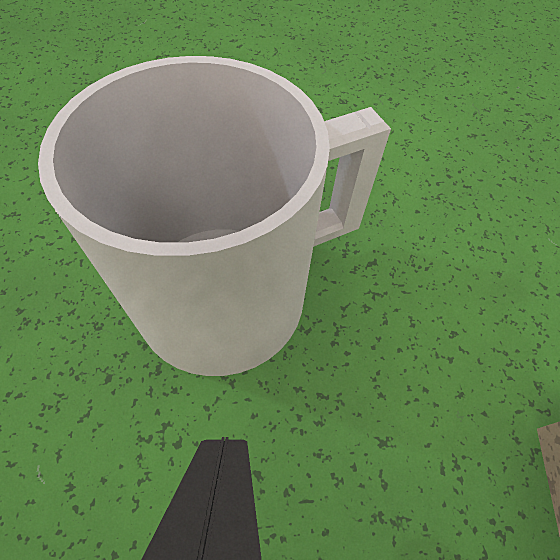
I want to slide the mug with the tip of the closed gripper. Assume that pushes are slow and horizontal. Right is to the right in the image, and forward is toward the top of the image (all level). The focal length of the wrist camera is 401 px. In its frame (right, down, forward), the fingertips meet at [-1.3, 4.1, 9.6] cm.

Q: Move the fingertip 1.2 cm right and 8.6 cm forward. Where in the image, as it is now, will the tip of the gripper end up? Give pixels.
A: [275, 184]

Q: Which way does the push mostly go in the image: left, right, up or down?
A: up

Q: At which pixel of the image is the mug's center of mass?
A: [226, 241]

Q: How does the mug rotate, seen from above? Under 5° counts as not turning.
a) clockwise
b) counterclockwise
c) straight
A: b

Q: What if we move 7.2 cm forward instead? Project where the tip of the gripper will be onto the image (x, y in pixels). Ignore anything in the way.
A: [240, 216]

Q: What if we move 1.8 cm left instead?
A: [149, 451]
